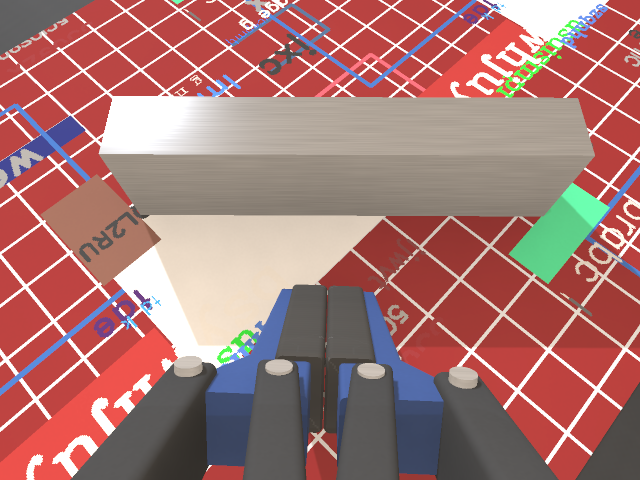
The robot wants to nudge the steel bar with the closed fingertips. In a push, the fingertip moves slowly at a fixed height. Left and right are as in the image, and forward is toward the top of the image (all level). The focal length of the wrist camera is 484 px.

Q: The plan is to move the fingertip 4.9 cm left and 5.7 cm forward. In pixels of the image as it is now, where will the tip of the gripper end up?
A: (170, 141)

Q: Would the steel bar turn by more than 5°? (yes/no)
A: yes

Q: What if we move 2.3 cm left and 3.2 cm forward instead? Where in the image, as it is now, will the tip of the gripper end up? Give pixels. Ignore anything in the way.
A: (248, 209)

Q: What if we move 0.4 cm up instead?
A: (327, 309)

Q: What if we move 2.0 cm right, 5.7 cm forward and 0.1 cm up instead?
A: (389, 138)

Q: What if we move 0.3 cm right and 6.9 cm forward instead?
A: (336, 112)
